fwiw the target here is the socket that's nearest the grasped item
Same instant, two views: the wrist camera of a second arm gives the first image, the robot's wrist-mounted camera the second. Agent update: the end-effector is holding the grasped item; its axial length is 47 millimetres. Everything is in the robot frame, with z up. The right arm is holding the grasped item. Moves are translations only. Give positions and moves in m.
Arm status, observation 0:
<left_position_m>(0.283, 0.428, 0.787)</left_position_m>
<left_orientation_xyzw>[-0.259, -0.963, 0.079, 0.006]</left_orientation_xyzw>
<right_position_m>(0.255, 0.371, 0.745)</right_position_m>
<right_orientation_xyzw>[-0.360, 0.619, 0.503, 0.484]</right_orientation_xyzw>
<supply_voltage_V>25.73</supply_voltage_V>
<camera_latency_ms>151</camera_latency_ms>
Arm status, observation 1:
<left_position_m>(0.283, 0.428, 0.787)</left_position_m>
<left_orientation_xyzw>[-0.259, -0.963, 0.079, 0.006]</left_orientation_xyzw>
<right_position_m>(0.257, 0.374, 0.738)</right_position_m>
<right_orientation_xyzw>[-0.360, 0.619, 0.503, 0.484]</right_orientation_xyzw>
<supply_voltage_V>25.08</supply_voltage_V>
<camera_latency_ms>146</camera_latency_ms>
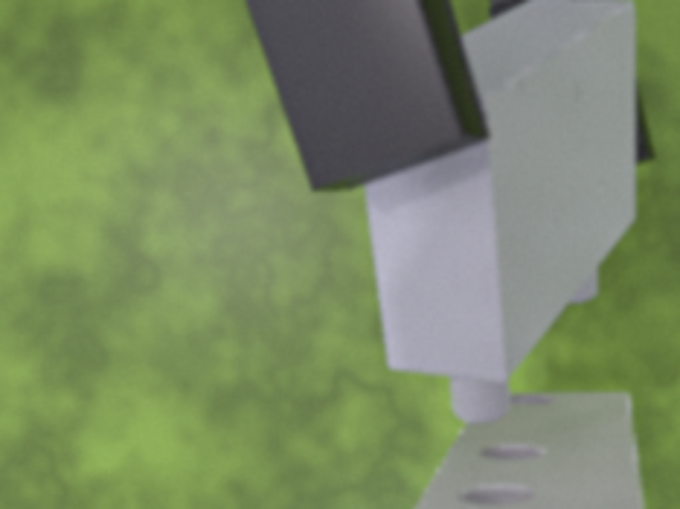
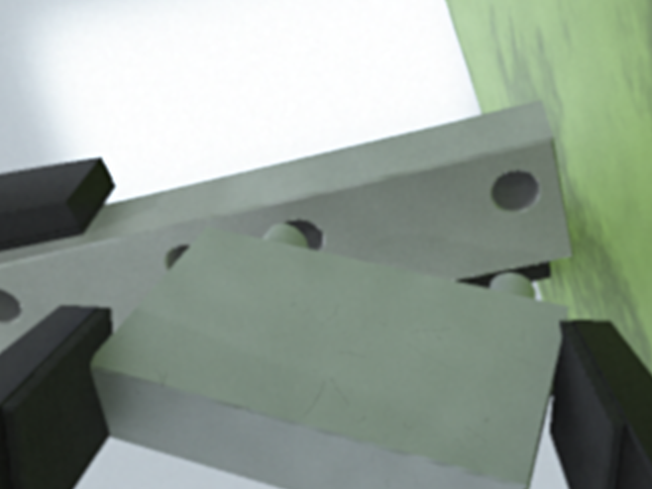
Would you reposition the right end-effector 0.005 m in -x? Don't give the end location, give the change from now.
(-0.005, 0.000, 0.000)
